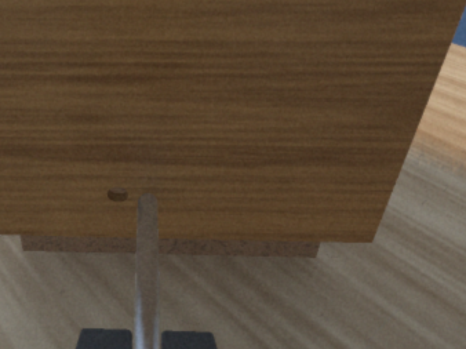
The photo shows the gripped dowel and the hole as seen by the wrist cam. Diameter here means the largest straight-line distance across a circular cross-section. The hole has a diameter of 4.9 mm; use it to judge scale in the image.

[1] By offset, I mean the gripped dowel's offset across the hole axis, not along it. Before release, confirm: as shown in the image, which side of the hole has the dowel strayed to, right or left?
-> Right

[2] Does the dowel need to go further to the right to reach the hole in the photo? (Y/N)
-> N
